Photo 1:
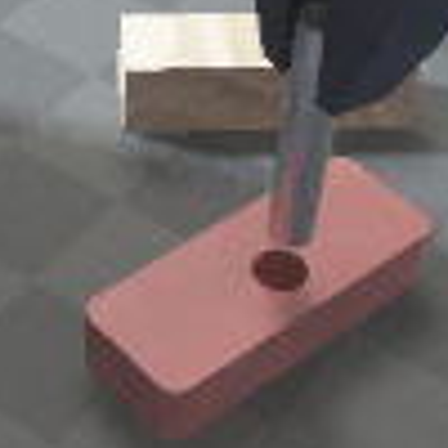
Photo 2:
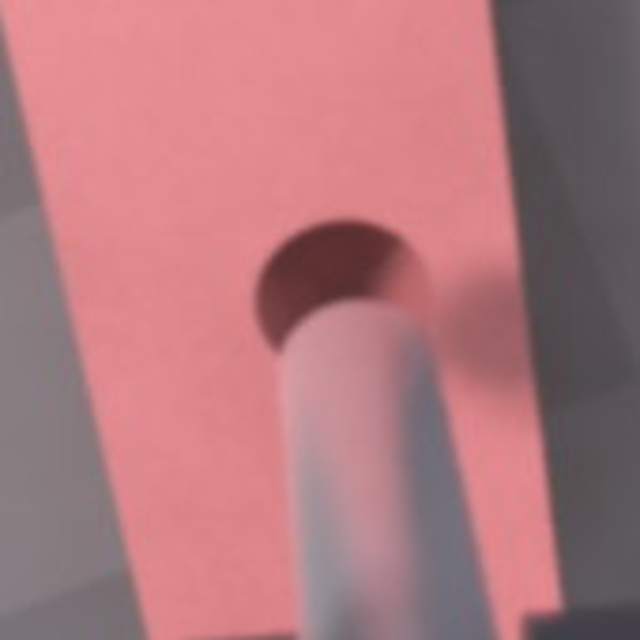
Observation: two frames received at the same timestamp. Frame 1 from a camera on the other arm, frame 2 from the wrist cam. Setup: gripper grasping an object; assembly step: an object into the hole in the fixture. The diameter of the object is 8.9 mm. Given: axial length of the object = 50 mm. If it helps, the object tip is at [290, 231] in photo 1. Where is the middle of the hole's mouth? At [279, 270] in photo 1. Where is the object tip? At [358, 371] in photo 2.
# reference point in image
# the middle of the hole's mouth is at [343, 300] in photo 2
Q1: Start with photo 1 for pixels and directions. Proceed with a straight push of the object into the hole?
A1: Not yet. Move the object 0.7 mm left. Then guide it straight in.
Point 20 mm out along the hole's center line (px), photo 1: [292, 195]
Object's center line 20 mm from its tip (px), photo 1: [303, 152]
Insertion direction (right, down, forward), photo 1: [0.00, 0.67, 0.74]
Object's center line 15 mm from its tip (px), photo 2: [380, 512]
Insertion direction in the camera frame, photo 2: [0.03, -0.49, 0.87]
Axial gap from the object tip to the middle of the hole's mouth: 10.5 mm
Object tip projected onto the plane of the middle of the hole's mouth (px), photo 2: [346, 289]
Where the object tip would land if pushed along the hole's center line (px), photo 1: [283, 269]
